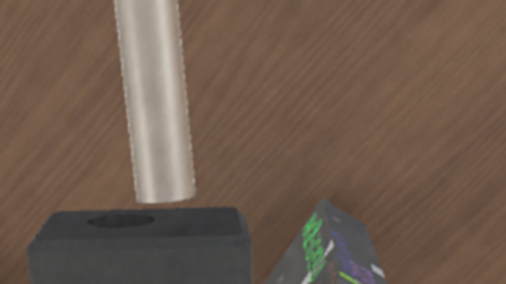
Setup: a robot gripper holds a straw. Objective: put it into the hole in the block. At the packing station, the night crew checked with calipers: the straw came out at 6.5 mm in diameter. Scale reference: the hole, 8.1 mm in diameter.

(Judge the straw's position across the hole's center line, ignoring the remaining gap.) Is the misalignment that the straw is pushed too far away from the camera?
No

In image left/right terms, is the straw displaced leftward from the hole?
No

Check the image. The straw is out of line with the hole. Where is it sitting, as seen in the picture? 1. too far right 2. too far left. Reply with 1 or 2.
1

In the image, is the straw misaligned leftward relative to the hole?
No

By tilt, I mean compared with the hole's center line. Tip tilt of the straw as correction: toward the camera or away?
As correction, the tip should be tilted 3° away from the camera.

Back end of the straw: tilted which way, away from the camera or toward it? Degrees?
Away from the camera, 3°

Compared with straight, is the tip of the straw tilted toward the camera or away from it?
The tip is tilted 3° toward the camera.

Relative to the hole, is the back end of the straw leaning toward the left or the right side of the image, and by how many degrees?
Toward the left side, 4 degrees

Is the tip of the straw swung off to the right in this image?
Yes.

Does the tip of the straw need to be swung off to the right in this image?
No.
